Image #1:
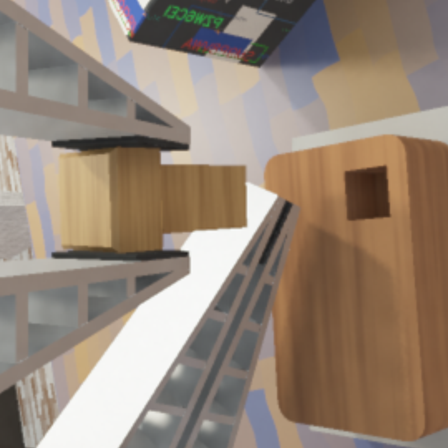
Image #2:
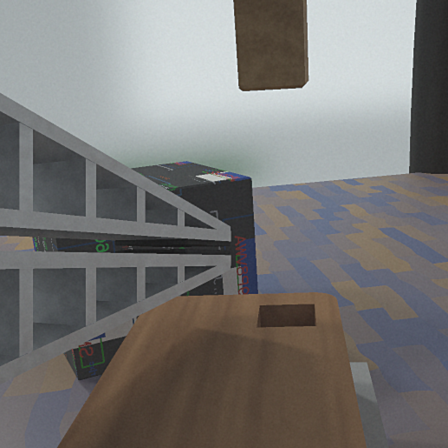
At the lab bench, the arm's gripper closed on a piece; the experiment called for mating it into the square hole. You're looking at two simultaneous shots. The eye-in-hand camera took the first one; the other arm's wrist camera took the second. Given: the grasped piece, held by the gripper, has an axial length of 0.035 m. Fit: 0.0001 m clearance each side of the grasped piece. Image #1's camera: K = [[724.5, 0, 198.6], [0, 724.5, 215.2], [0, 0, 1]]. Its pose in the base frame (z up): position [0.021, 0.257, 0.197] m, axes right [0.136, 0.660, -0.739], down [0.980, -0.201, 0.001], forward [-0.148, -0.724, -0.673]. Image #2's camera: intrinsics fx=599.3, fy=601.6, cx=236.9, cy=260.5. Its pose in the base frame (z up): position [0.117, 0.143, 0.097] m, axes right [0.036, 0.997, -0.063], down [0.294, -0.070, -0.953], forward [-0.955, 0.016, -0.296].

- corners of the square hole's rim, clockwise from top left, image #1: (344, 171), (386, 164), (390, 217), (347, 221)
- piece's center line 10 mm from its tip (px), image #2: (272, 32)
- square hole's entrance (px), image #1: (366, 193)
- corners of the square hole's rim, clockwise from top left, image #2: (259, 305), (314, 303), (316, 326), (256, 327)

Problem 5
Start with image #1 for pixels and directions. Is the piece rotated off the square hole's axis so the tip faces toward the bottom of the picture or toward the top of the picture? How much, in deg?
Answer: up, 2 degrees
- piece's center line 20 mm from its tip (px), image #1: (150, 199)
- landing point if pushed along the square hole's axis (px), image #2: (285, 318)
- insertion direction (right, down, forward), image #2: [0.06, 0.95, 0.30]
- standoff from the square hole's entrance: 48 mm

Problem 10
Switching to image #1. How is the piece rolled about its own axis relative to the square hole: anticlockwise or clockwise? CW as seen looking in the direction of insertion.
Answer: clockwise

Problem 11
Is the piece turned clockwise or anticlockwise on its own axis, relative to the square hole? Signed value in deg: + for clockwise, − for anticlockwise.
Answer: 5
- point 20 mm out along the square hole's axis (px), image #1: (315, 191)
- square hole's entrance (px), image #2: (286, 315)
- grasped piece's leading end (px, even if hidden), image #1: (227, 197)
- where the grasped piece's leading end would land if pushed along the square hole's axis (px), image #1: (365, 200)
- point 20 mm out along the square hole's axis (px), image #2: (283, 227)
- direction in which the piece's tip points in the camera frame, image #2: [0.07, 0.94, 0.33]

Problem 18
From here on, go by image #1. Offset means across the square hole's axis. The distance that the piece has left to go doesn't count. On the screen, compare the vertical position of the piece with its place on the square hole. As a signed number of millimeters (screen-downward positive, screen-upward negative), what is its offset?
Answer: +2 mm

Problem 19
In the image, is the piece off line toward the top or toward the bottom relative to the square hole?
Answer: Toward the bottom
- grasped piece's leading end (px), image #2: (275, 87)
